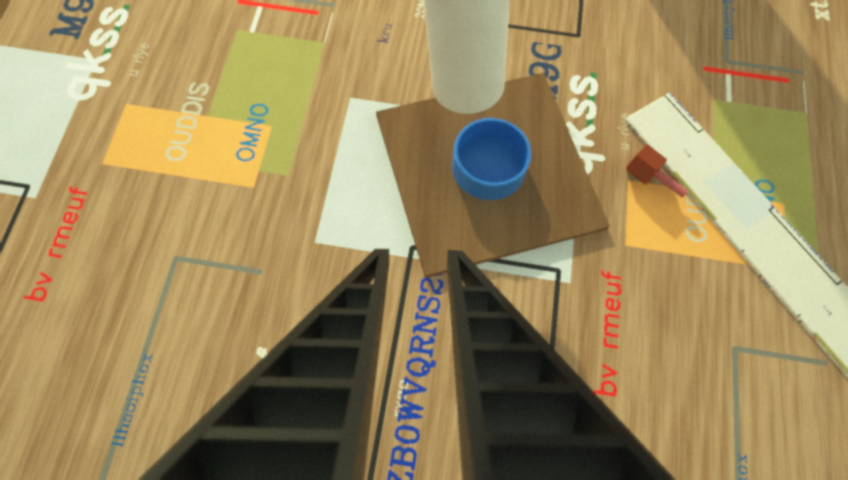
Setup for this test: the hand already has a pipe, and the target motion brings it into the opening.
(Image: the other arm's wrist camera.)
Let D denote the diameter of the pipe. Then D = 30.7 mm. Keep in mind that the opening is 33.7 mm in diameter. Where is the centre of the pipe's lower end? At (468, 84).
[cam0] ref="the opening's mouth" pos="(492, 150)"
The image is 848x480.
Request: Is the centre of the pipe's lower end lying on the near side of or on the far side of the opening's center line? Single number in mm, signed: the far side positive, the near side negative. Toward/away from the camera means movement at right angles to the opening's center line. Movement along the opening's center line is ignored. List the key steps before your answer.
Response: Tip at (468, 84), opening at (492, 150)
Gap along the axis ≈ 35.4 mm
Pushed straight in, it lands at (461, 128)
Its miss has a component of 15.8 px to the far side
Scale that way ≈ 1.81 px/mm
Offset = 15.8 / 1.81 = 8.7 mm
Answer: 8.7
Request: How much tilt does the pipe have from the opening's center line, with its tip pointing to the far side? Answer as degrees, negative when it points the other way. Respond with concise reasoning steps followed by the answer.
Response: If it were straight, the pipe would be seen about 36° from end-on
It's seen about 40° from end-on
Its back end leans 40 - 36 = 4° to the far side, so its tip points to the near side
Answer: -4
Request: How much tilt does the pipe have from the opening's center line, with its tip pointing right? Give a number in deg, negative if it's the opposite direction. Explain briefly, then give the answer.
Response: Tip at (468, 84)
30 mm back along its center line: (467, 32)
If it were straight, that would be at (475, 37)
The difference has a component of 8.8 px left
At about 2.61 px/mm, that's 8.8 / 2.61 = 3.4 mm
Its back end leans asin(3.4 / 30) = 7° that way, so its tip points right
Answer: 7
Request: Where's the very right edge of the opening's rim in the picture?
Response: (527, 157)
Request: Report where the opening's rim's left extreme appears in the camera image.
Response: (458, 144)
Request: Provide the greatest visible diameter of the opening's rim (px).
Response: 71 px
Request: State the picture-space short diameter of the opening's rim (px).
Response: 61 px
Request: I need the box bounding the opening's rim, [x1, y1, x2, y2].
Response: [457, 120, 527, 182]
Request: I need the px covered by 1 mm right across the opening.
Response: 2.1
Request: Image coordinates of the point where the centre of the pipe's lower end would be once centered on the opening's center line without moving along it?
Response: (503, 108)
